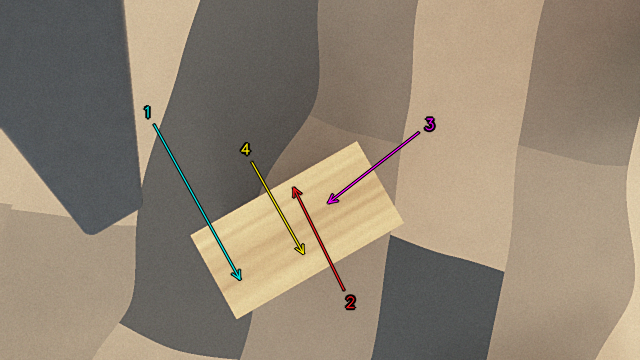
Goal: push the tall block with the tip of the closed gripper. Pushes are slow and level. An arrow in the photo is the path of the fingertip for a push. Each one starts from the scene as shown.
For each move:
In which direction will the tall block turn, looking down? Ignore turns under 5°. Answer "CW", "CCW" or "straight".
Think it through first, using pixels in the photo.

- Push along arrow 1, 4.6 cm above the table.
Center of mass: (300, 225)
Path: (154, 124) to (239, 279)
Looking along the push, its line passes 2.9 cm right of the center of mass.
Pushing on the right turns it counterclockwise.
Answer: CCW

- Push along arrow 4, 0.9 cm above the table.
Center of mass: (300, 225)
Path: (251, 162) to (303, 253)
Looking along the push, its line passes 0.7 cm right of the center of mass.
Pushing on the right turns it counterclockwise.
Answer: CCW
